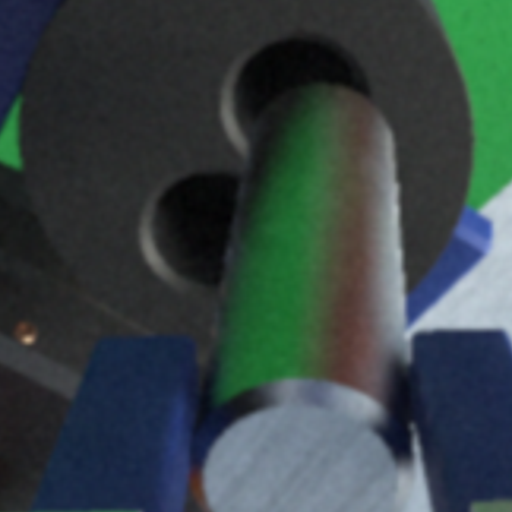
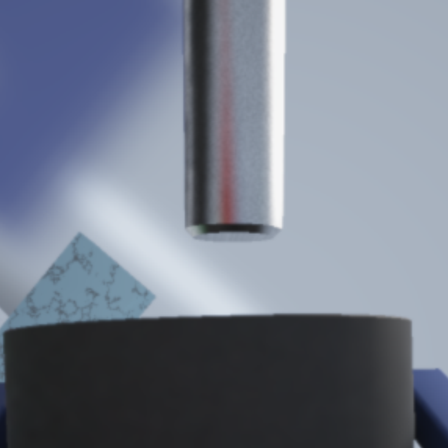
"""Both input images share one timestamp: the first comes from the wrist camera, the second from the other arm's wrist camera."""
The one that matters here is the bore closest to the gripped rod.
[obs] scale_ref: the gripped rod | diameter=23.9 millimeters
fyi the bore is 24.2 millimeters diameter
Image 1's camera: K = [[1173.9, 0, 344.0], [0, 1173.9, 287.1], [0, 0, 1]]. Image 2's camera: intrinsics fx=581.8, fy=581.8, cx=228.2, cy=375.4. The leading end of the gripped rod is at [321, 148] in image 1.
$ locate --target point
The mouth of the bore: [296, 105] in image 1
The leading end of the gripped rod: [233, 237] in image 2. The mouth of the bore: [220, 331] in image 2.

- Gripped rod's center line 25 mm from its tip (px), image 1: [317, 216]
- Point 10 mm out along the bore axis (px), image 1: [295, 122]
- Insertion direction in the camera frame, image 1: [-0.02, -0.43, 0.90]
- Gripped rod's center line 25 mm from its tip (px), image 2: [233, 131]
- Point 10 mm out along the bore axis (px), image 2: [218, 289]
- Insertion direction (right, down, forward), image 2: [0.03, 1.00, 0.03]
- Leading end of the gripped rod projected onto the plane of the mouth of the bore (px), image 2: [236, 331]
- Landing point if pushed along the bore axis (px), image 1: [321, 108]
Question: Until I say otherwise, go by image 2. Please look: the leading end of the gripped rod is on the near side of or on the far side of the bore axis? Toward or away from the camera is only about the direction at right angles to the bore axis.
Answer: Far side
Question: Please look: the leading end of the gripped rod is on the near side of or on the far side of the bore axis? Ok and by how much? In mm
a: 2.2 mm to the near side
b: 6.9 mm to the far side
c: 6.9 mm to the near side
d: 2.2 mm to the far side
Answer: d
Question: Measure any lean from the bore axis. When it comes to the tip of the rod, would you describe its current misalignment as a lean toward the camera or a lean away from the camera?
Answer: Away
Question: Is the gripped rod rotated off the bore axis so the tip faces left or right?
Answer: Left
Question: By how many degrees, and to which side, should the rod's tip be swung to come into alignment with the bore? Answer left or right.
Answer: 1.7 degrees, right
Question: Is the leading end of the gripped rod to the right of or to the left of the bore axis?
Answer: Right
